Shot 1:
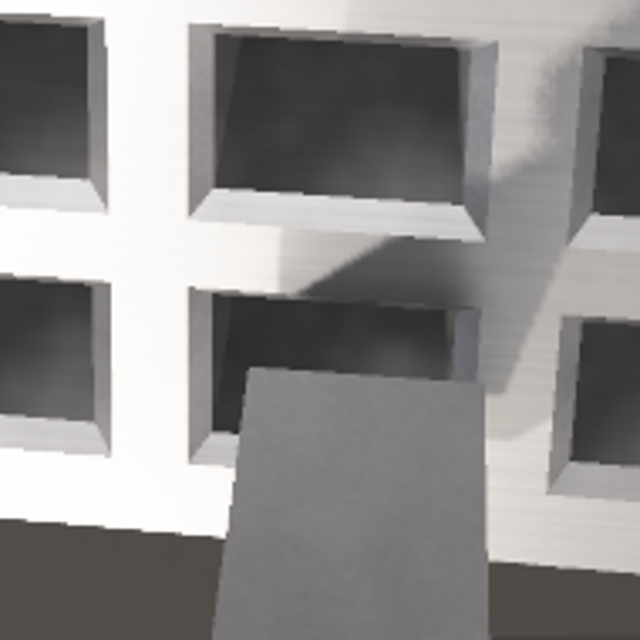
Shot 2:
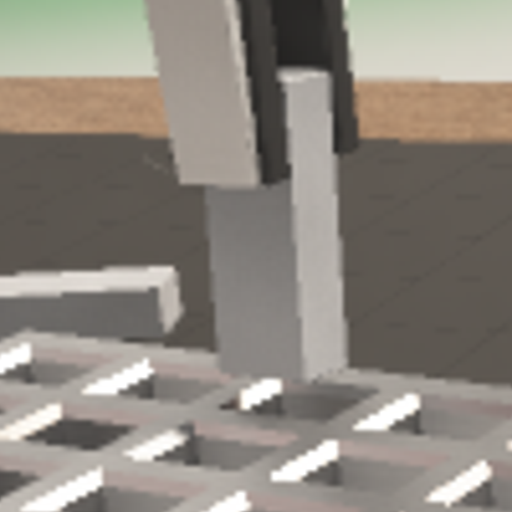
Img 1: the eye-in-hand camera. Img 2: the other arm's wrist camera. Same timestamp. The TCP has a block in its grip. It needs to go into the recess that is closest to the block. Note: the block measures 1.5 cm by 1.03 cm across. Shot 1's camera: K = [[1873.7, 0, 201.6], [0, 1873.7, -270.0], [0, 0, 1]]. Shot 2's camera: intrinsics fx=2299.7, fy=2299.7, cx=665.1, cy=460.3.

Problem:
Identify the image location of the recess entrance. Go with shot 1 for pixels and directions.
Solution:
(330, 388)
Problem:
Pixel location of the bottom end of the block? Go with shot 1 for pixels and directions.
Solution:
(364, 431)
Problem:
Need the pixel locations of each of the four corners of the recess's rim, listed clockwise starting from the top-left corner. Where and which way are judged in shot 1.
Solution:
(210, 307), (456, 326), (447, 467), (209, 447)
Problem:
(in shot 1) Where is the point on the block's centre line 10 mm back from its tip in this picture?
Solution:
(357, 556)
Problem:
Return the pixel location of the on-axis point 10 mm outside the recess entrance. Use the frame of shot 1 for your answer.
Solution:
(322, 495)
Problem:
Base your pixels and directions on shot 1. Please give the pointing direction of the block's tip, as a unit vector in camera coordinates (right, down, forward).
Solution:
[0.12, -0.42, 0.90]
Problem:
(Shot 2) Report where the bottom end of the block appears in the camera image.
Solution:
(283, 371)
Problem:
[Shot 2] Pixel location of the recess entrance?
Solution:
(300, 398)
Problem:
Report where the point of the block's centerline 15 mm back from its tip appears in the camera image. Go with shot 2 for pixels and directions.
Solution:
(276, 269)
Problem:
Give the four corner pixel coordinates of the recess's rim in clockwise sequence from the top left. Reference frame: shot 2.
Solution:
(230, 405), (279, 380), (369, 391), (322, 417)
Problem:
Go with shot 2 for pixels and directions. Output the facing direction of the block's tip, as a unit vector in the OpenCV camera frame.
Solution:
[0.02, 0.96, 0.29]
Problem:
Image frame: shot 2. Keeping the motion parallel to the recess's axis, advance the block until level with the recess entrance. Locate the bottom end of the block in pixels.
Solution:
(286, 396)
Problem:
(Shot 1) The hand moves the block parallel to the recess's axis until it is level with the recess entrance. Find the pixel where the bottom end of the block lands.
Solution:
(366, 392)
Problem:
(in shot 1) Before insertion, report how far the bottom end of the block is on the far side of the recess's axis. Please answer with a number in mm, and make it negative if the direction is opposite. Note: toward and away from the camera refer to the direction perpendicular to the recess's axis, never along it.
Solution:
0.0
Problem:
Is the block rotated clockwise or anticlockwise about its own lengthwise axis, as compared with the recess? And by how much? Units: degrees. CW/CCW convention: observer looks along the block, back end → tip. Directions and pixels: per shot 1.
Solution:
1 deg anticlockwise
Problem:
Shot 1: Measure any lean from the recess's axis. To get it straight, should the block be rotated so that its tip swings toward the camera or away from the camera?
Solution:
Away from the camera
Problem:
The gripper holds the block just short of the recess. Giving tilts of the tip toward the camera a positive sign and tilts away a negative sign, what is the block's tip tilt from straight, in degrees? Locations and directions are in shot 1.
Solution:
+5°
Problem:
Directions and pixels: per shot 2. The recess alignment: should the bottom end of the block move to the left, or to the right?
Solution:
Right
